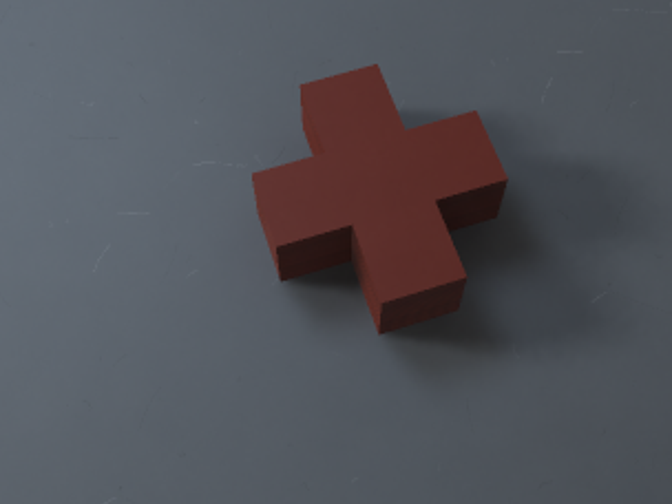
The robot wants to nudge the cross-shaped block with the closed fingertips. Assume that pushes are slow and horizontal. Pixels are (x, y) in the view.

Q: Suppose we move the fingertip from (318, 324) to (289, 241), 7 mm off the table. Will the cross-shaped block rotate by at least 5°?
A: Yes.
